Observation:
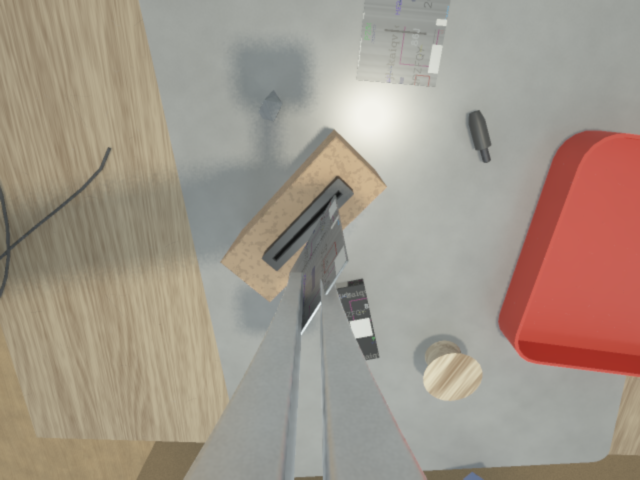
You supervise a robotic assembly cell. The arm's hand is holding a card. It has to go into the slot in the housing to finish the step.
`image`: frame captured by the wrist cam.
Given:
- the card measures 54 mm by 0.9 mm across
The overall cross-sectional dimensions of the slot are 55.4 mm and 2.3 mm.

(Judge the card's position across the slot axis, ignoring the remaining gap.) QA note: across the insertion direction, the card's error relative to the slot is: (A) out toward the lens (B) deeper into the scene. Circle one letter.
B
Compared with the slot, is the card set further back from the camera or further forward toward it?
Further back
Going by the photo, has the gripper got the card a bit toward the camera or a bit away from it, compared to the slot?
A bit away from the camera, 3.6 mm.
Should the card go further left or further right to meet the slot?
left
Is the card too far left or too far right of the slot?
right
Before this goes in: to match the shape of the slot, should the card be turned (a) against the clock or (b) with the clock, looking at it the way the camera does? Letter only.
b
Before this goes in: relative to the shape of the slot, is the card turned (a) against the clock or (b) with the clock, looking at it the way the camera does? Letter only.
a
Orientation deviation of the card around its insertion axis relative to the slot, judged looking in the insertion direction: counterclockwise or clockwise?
counterclockwise
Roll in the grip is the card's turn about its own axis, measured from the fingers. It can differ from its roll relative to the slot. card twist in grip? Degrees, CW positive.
+29°
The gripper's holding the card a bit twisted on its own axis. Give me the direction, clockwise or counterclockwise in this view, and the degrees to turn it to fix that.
Counterclockwise, 29°
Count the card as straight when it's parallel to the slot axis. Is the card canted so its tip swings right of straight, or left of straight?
Left
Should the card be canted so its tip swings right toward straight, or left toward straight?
Right
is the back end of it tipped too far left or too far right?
right
